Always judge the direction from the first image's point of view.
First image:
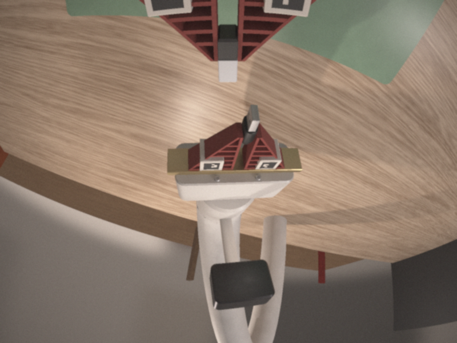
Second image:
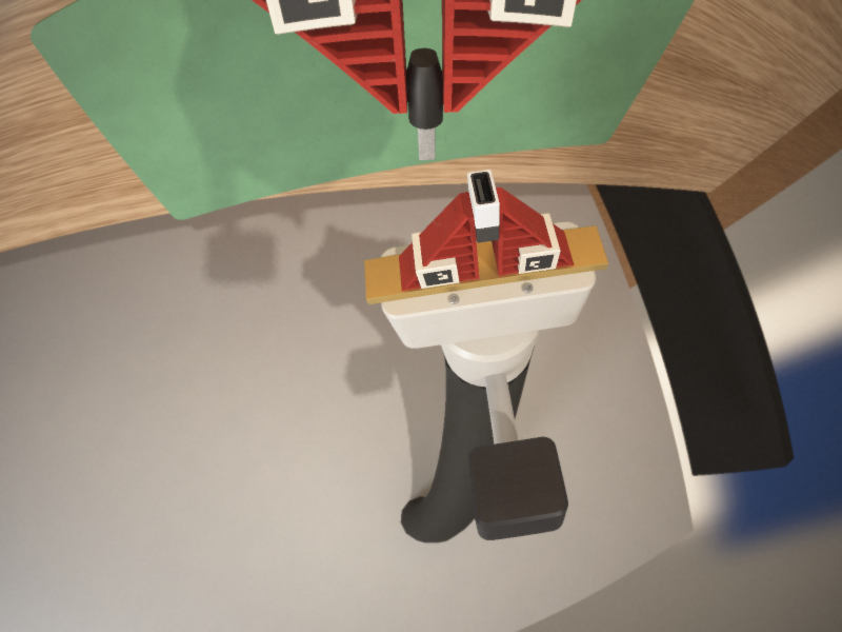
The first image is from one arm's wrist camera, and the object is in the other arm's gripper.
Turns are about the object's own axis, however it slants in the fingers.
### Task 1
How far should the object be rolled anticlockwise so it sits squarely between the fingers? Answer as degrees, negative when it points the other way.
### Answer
1
